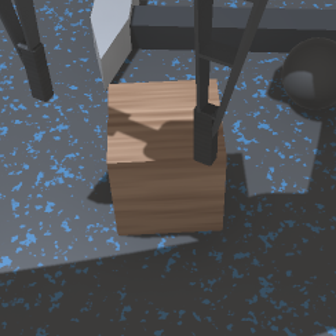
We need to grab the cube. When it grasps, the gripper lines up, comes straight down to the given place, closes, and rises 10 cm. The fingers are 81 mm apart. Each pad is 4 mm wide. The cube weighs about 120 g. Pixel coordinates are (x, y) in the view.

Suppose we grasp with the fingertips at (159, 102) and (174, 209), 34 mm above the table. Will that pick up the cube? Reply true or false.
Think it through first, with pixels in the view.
Way in: clear.
The fingers overlap it by 25 mm from their tips.
Width at the pads: 58 mm
Once gripped, the pads press on it head-on.
Weight: about 120 g
Center of mass: (166, 158), 1 mm horizontally from the middle of where it's gripped
The pads can hold that.
Answer: true
